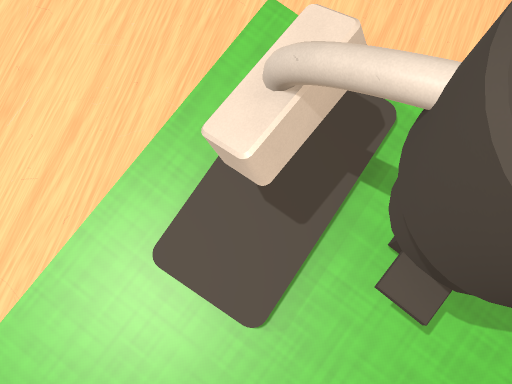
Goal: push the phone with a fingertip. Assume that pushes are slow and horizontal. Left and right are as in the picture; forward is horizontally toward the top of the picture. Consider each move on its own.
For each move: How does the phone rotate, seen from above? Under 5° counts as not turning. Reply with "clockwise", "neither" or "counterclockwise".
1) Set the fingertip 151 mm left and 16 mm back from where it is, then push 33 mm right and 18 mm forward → neither
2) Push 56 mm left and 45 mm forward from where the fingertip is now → counterclockwise
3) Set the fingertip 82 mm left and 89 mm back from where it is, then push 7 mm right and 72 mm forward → neither
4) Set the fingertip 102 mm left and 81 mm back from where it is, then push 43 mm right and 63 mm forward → counterclockwise
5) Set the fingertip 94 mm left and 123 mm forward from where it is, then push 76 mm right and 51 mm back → clockwise
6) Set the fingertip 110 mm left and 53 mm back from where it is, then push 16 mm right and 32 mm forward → neither
